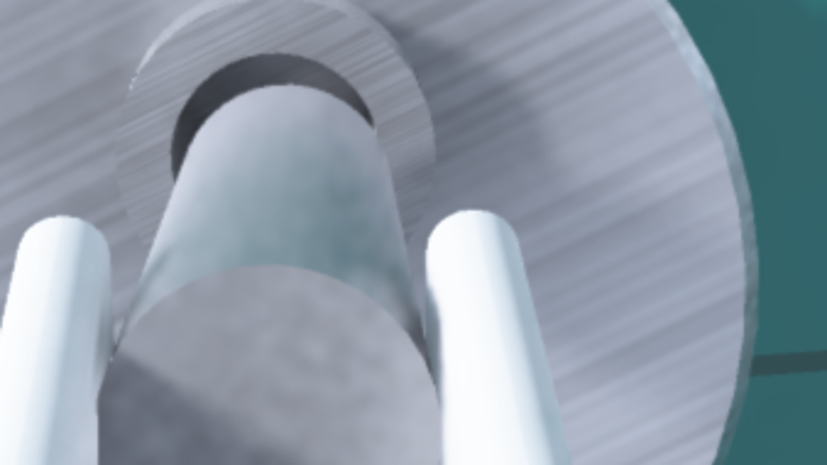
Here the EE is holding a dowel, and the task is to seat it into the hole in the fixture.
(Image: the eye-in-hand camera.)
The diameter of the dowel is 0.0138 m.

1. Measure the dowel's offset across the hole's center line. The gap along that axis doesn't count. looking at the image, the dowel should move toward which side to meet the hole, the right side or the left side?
the left side
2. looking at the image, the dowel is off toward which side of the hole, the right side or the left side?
the right side
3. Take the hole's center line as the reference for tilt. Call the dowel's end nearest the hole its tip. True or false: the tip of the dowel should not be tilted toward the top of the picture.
False
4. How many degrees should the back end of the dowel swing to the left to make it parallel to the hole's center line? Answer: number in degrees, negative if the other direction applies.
-1
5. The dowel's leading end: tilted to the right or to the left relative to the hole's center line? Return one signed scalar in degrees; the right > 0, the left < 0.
1
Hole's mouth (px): (275, 156)
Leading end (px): (286, 189)
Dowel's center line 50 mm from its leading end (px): (268, 426)
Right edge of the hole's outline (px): (380, 156)
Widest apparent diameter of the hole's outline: 209 px
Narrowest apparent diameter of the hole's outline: 204 px
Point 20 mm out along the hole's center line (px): (274, 227)
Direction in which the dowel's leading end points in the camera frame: [0.01, -0.08, 1.00]
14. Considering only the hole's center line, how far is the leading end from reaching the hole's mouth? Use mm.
Unclear from nearly end-on: roughly 0 to 15 mm. A look from the side would help.
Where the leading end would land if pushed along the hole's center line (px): (285, 155)
